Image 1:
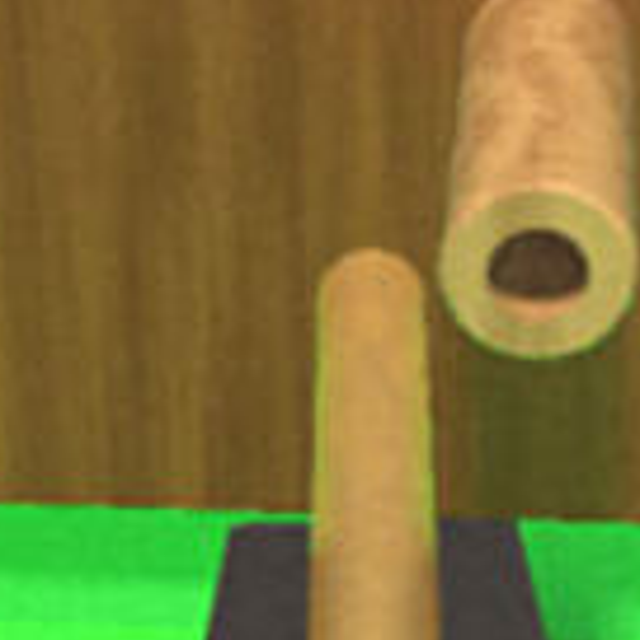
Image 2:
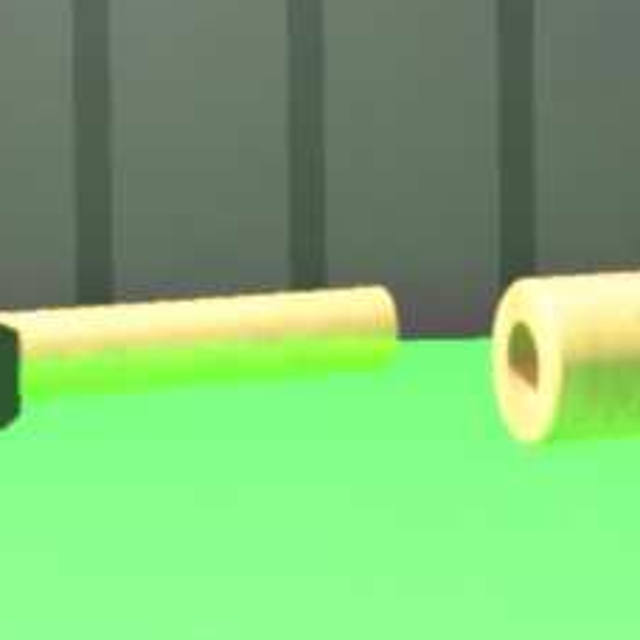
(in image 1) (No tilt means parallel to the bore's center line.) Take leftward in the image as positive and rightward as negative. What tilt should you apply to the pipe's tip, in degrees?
-4°
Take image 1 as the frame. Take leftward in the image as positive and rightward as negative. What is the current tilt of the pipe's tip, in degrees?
4°
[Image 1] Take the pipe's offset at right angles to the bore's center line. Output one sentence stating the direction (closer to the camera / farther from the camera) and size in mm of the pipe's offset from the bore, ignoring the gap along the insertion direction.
The pipe is 1 mm closer to the camera.
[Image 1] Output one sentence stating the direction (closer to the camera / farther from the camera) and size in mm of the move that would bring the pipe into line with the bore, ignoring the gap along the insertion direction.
Move it 1 mm farther from the camera.
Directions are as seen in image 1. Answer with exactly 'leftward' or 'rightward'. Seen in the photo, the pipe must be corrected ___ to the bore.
rightward
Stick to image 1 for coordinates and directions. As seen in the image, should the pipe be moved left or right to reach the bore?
Right
